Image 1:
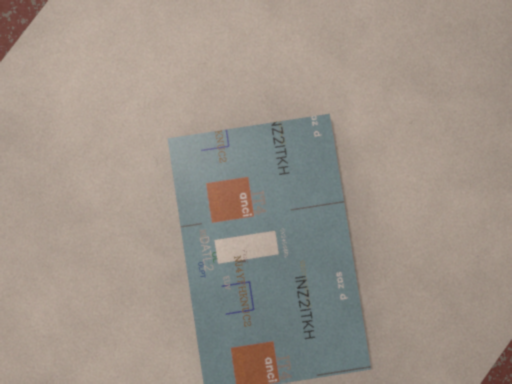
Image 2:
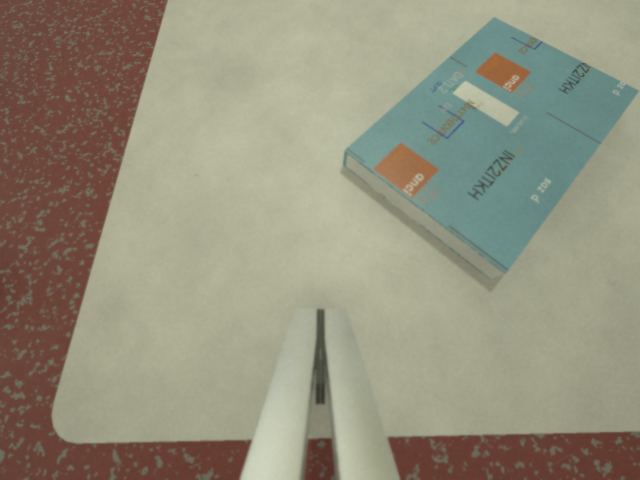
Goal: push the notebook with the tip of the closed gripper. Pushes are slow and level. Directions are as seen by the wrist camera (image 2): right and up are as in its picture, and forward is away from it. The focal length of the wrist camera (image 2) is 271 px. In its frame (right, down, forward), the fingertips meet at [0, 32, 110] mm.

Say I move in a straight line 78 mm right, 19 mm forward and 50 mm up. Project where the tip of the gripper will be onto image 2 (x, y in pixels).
[484, 200]

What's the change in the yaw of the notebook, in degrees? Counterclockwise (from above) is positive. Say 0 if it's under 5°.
12

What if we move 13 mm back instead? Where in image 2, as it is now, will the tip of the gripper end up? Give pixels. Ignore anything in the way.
[320, 328]

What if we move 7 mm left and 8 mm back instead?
[303, 323]

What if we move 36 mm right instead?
[408, 318]

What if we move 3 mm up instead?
[320, 310]
